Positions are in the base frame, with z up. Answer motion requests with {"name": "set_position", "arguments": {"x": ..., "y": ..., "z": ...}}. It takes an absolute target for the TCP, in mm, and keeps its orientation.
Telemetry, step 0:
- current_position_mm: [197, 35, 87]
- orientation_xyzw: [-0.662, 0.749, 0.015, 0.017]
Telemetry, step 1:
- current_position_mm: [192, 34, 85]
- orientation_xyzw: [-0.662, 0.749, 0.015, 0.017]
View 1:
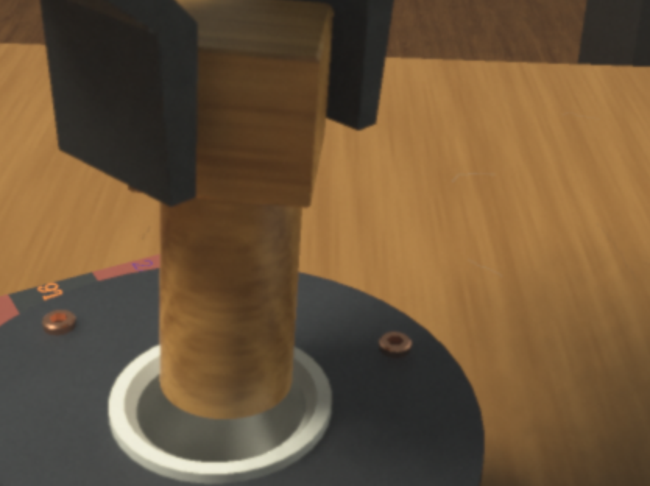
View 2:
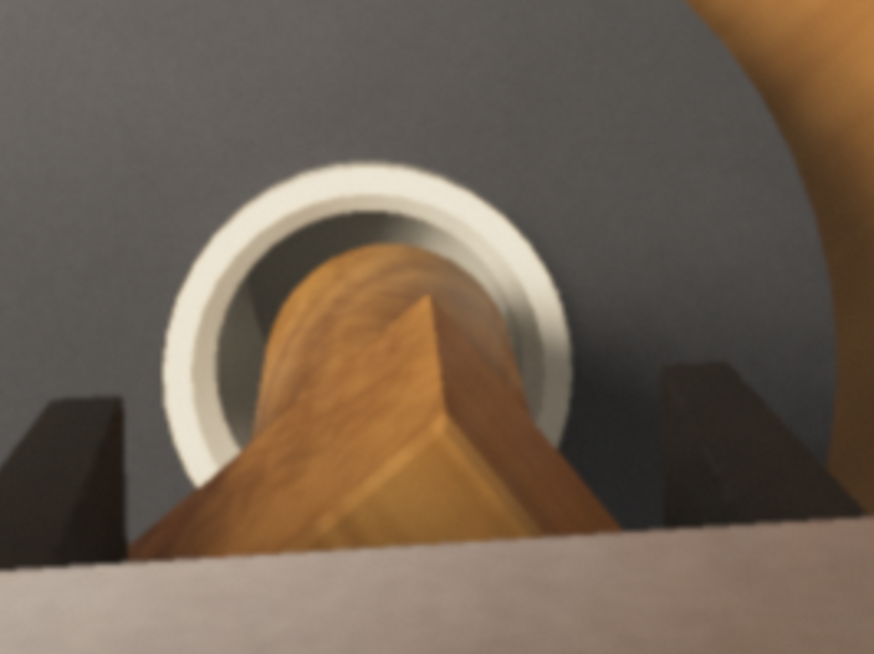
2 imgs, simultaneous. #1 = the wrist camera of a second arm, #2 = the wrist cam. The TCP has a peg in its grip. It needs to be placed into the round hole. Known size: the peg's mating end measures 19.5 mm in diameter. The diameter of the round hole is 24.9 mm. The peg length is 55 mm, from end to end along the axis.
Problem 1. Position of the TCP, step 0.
[197, 35, 87]

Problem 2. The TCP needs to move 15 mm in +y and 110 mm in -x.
{"name": "set_position", "arguments": {"x": 82, "y": 49, "z": 85}}
